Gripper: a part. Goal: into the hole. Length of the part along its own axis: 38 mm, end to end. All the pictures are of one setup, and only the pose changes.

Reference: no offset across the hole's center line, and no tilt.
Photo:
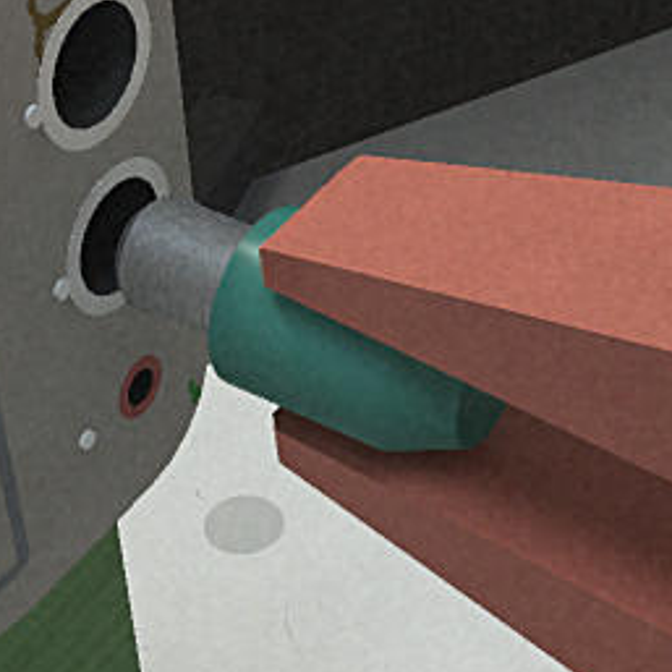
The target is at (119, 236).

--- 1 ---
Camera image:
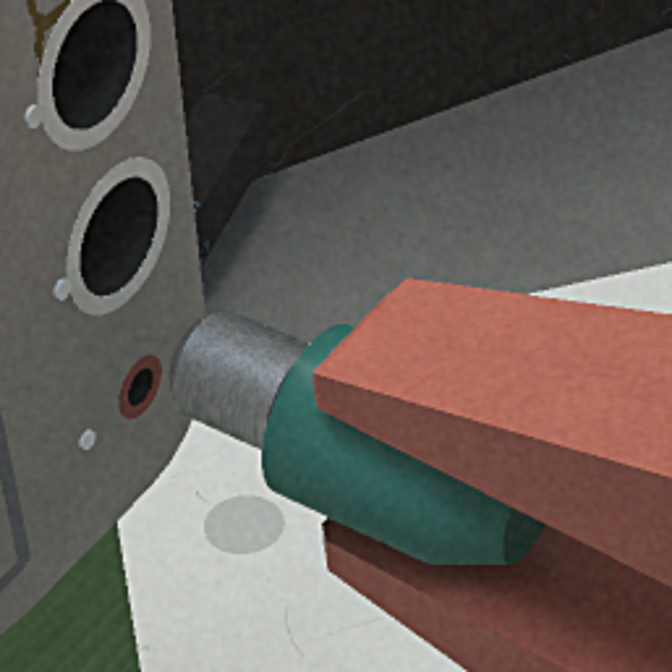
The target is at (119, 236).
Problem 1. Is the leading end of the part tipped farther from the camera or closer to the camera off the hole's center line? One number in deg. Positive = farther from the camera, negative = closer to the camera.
-1
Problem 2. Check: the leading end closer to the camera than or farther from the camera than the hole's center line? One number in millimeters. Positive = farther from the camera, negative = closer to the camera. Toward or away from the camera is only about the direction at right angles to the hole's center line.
8.9
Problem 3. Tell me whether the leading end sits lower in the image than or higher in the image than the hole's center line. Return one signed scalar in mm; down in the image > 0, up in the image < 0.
7.8
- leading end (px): (193, 356)

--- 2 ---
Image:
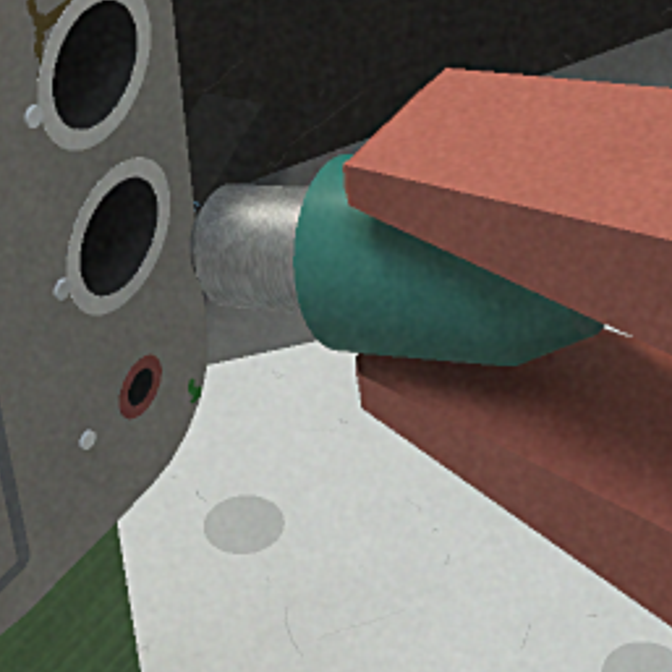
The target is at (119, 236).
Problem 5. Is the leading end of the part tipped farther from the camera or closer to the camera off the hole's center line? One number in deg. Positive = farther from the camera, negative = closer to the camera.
6
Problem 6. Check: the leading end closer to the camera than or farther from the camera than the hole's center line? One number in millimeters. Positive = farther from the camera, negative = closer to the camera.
-2.9
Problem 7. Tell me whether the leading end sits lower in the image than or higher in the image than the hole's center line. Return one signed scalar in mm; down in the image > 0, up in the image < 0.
-2.6
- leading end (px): (214, 244)

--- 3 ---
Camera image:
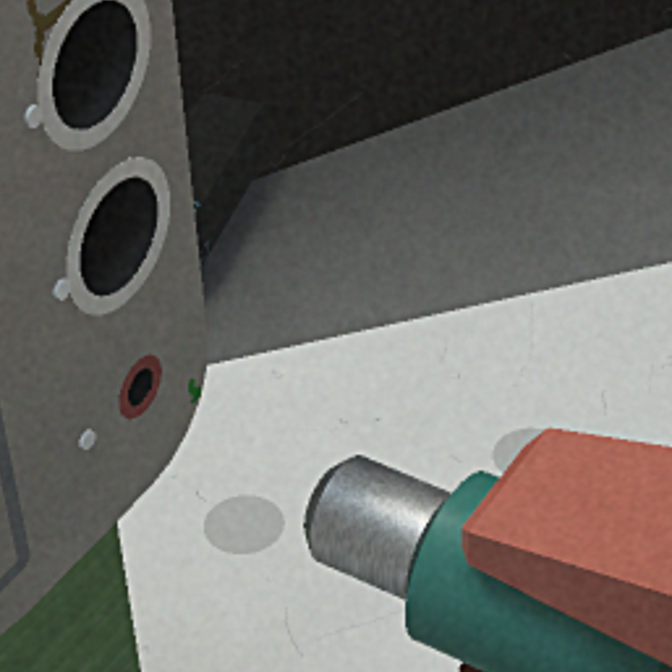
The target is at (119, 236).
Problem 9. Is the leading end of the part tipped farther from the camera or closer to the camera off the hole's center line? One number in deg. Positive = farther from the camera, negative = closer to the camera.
-2
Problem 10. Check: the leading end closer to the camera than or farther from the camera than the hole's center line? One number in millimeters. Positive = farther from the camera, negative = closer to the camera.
16.2
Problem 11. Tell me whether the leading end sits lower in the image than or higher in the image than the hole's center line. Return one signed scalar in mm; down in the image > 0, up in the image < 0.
15.6
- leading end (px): (325, 502)

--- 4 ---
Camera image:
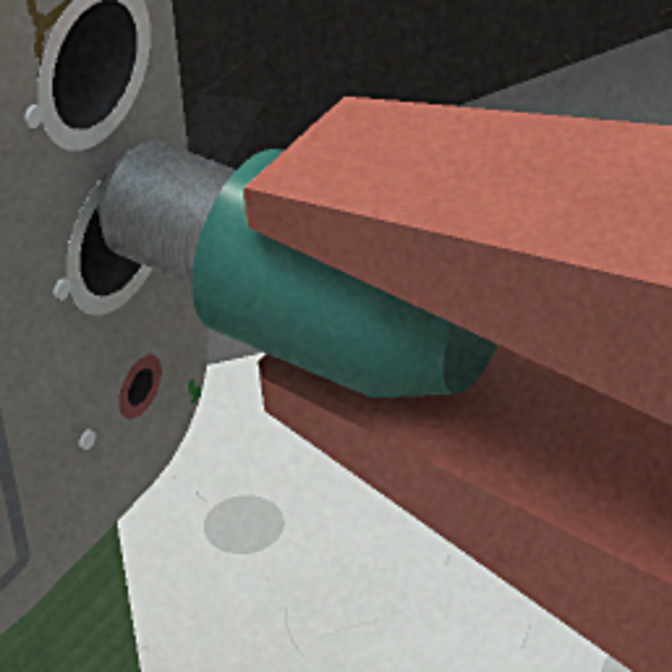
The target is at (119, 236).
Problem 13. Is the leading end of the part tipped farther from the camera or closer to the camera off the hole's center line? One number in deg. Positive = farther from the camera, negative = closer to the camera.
0
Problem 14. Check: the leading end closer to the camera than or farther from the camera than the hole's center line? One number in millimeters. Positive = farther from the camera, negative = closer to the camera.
-3.6
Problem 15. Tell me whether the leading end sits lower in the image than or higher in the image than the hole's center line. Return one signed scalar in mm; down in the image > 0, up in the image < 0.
-4.1
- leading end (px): (124, 191)

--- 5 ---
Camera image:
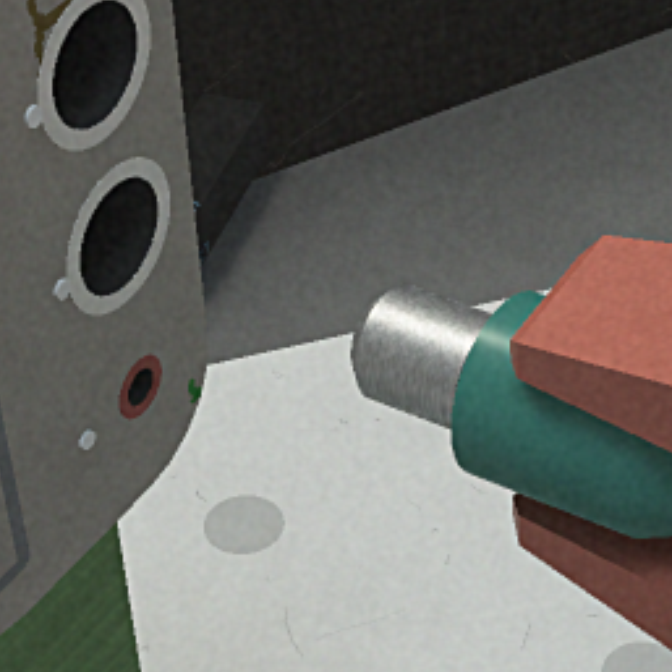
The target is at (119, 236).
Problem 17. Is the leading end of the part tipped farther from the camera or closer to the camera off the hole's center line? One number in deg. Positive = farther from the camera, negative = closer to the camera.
5
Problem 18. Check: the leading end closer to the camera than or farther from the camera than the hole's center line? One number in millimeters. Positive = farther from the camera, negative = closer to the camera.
6.3
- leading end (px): (375, 336)

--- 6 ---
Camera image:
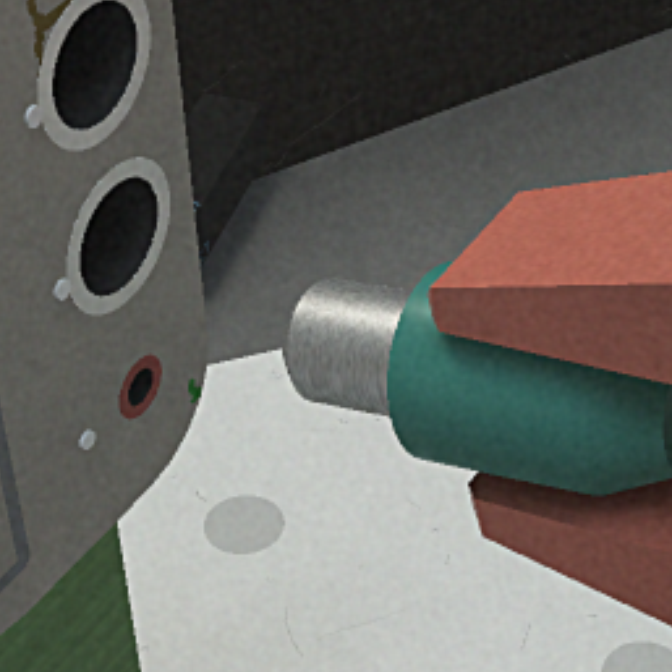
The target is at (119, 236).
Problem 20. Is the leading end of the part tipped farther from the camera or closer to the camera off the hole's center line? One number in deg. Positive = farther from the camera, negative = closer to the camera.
8
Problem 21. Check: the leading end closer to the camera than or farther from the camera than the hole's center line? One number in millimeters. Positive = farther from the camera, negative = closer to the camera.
-1.8
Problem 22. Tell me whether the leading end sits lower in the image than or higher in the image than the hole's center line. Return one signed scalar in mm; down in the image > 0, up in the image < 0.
2.0
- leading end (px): (307, 337)
